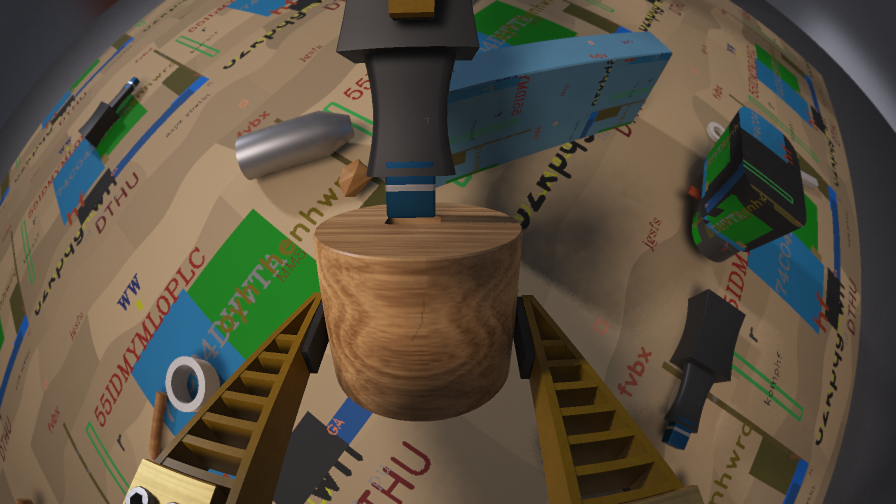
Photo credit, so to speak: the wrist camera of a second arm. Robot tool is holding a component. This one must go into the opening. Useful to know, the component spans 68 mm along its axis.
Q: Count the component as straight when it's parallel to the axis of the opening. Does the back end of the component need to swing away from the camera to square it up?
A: Yes
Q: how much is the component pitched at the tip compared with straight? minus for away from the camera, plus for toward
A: -2°
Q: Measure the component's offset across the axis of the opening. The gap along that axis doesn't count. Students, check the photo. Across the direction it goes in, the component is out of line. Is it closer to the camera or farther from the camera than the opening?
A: Farther
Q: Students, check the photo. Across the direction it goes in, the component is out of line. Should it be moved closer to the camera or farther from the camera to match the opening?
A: Closer
